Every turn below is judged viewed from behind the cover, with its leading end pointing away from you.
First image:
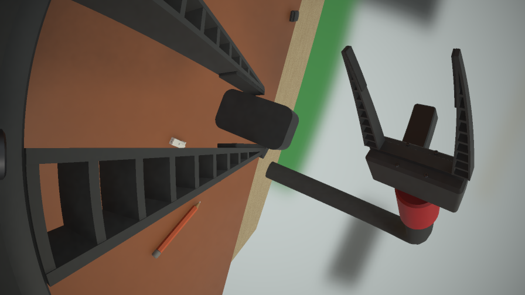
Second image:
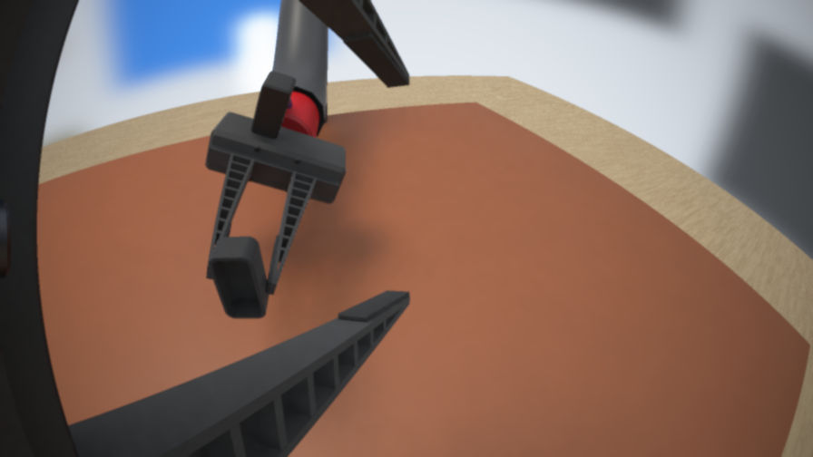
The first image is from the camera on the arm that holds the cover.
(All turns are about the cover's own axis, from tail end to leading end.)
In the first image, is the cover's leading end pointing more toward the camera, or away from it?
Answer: away
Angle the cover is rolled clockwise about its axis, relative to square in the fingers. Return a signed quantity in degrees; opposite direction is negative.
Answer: +21
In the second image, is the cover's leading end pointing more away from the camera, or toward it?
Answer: toward
